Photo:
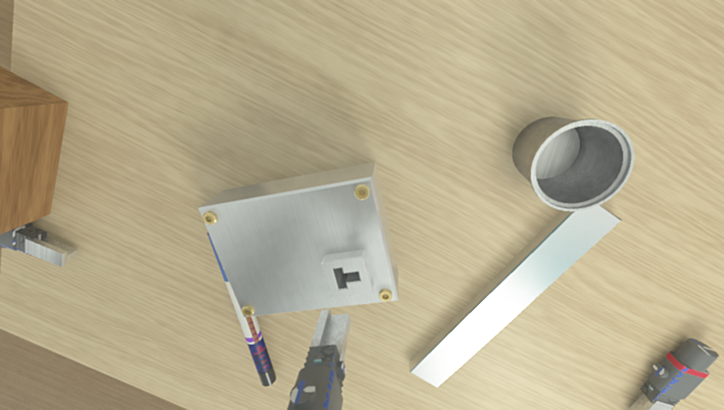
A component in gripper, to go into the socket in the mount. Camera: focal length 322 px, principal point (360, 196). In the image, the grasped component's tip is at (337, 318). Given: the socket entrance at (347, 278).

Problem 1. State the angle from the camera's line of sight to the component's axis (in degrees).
43.0
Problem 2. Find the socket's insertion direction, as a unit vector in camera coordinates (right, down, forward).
[0.10, -0.36, 0.93]
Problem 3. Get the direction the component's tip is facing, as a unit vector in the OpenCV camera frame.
[0.10, -0.36, 0.93]
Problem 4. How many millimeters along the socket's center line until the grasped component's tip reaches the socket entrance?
26.6 mm
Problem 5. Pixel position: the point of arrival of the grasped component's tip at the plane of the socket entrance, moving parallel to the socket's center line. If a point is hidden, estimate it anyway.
(346, 278)
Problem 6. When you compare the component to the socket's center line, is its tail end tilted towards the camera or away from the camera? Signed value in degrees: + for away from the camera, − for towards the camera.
0.0
